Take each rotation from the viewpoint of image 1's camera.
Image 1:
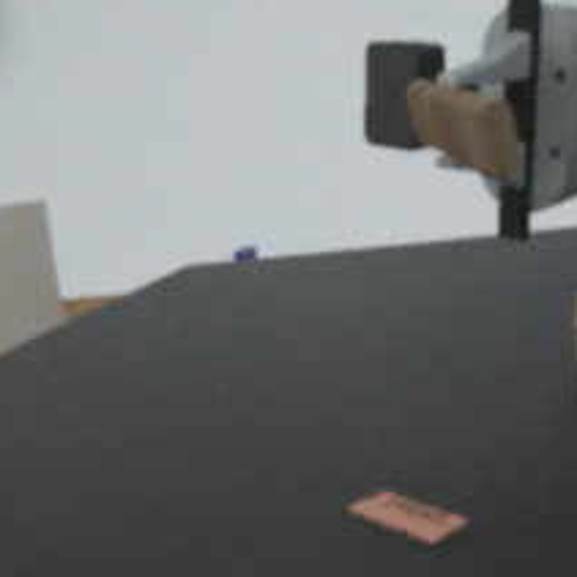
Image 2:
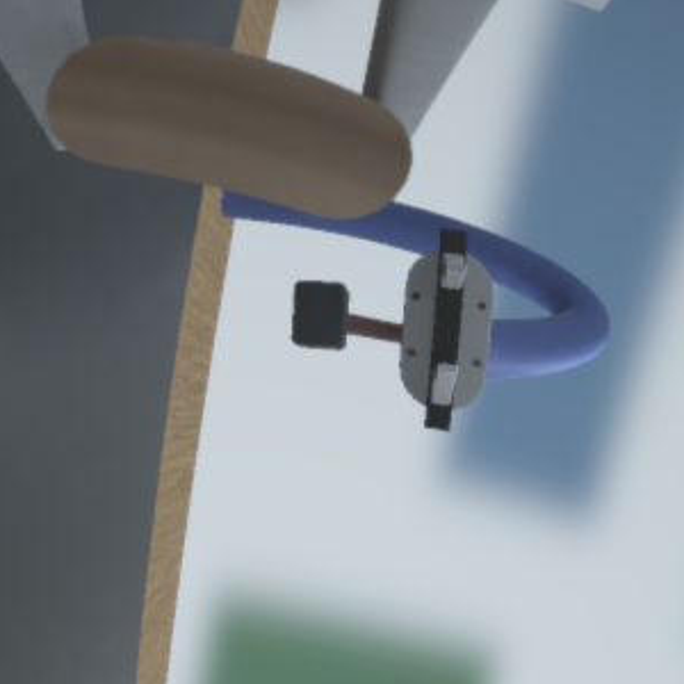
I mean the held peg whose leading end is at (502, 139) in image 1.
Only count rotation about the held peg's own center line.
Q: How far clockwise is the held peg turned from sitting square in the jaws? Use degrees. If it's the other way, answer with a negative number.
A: -17

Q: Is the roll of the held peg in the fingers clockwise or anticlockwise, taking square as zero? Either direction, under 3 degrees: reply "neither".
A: Anticlockwise
